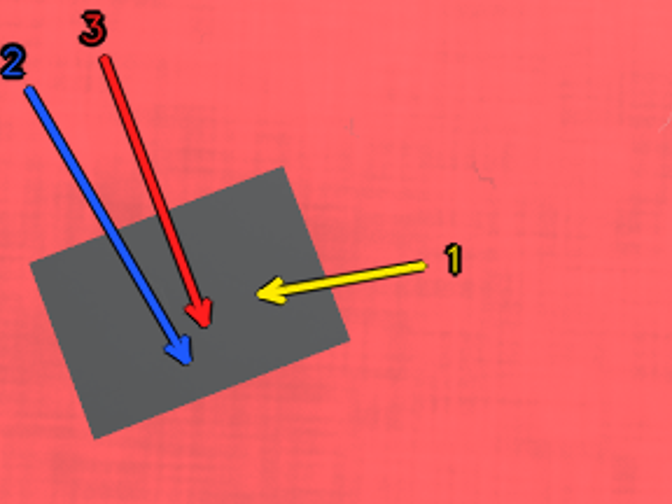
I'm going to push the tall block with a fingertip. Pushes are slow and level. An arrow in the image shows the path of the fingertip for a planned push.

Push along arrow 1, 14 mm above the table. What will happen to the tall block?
It slides along with almost no turn.
